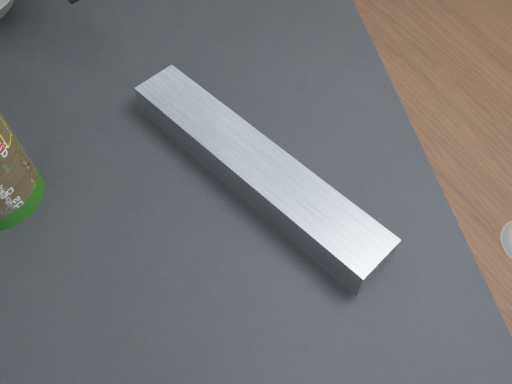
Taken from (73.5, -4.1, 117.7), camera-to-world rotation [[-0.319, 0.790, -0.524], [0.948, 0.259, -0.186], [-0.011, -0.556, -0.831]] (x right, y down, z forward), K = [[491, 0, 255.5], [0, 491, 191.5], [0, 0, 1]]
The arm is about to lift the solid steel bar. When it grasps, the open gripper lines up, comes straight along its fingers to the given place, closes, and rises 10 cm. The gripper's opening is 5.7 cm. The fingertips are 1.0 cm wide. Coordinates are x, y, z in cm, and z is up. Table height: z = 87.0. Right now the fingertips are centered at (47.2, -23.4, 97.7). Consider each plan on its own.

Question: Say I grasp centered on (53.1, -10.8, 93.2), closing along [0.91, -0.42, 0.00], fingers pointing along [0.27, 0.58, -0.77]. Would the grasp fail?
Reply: Yes

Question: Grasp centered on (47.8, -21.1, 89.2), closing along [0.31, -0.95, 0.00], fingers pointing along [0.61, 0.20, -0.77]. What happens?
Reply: It slips out as the fingers close.
